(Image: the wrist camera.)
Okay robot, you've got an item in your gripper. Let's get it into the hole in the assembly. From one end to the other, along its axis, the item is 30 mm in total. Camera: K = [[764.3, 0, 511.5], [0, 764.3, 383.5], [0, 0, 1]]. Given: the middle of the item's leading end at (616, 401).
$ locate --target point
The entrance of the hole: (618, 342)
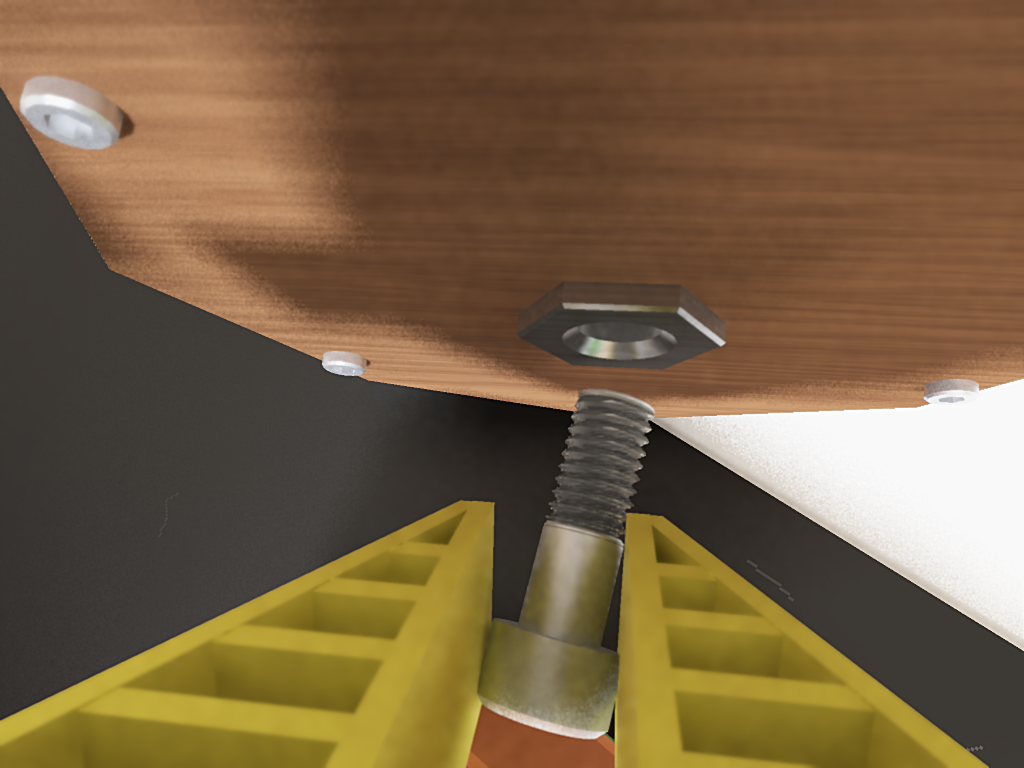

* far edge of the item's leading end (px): (615, 410)
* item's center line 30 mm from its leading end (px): (538, 716)
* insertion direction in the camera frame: [0.08, -0.96, 0.27]
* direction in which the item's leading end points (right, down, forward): [0.26, -0.93, 0.24]
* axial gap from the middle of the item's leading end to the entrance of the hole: 7.5 mm
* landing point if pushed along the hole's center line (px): (620, 329)
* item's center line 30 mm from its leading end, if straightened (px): (600, 729)
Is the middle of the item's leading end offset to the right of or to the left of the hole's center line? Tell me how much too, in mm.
right, 0.1 mm
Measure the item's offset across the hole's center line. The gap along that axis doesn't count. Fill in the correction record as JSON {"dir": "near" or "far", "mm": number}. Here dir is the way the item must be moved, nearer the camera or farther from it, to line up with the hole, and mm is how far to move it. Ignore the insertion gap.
{"dir": "far", "mm": 3.7}
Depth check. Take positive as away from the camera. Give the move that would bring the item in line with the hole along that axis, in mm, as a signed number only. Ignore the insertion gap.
+3.7
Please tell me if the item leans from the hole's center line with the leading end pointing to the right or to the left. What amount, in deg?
right, 11°
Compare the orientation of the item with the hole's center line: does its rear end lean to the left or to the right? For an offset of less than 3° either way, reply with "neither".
left
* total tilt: 11°
